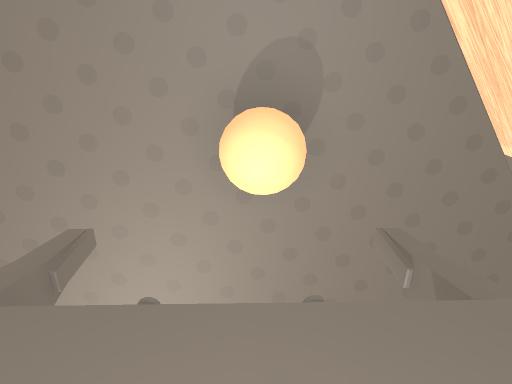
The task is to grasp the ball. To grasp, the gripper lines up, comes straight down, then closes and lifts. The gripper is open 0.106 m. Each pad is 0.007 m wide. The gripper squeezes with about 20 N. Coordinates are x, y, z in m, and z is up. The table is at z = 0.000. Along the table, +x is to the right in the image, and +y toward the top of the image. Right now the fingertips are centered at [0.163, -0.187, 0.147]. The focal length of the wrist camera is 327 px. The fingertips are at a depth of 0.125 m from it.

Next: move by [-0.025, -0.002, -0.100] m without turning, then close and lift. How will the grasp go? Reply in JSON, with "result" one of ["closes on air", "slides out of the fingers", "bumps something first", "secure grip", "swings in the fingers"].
{"result": "bumps something first"}

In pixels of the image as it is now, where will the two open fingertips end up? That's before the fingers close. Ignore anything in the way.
[120, 162] and [281, 163]

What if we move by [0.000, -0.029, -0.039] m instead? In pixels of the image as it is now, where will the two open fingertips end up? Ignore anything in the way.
[137, 246] and [339, 245]

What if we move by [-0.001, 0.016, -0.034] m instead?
[118, 167] and [350, 167]

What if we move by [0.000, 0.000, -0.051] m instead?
[136, 186] and [338, 187]

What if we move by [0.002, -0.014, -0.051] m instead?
[143, 211] and [338, 211]

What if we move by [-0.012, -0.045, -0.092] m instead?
[146, 227] and [299, 226]

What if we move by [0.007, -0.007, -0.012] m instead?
[126, 236] and [376, 235]

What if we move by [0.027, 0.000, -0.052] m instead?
[189, 185] and [387, 185]
